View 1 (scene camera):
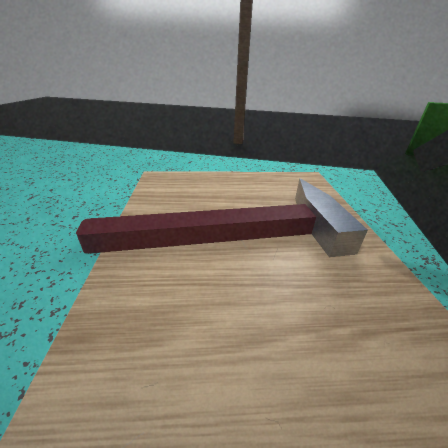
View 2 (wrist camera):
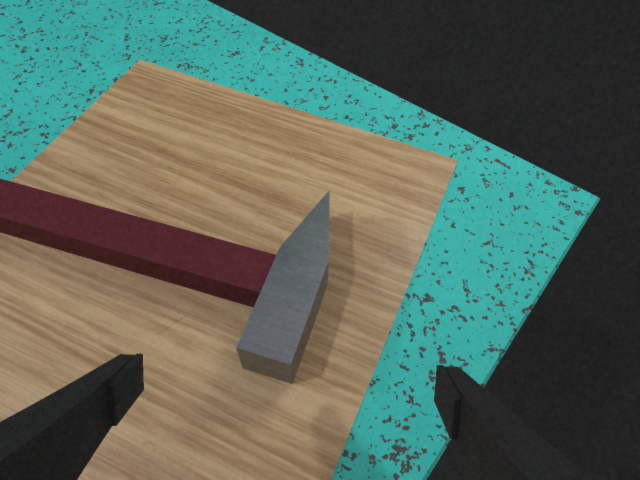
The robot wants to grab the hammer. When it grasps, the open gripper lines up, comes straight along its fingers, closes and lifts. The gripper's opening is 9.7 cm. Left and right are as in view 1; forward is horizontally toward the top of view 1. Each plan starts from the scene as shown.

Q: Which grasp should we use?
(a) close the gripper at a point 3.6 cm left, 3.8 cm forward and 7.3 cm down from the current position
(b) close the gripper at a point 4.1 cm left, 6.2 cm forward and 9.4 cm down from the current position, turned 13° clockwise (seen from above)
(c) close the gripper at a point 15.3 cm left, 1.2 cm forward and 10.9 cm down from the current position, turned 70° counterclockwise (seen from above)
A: (b)

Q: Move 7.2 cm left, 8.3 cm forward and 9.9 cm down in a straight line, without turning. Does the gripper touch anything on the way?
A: Yes
